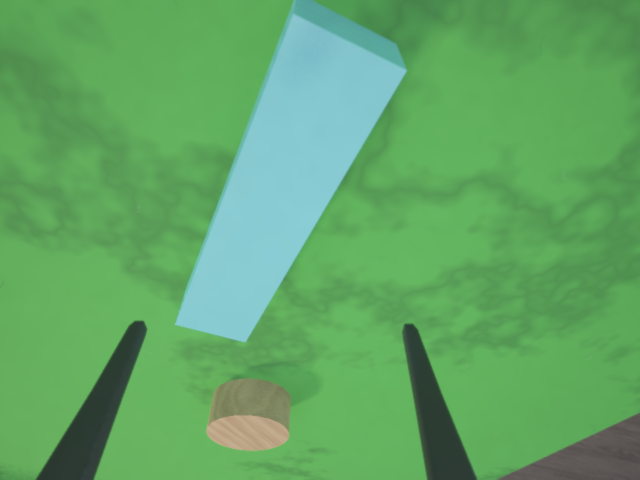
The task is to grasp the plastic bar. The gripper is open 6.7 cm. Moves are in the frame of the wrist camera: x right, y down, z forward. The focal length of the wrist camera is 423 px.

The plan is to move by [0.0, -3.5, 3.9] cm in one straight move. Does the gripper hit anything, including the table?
No.

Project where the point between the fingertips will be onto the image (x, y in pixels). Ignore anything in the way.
[286, 204]

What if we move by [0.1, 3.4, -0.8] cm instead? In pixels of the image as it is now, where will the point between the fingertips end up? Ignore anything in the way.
[275, 475]

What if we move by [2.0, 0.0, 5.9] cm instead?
[340, 296]
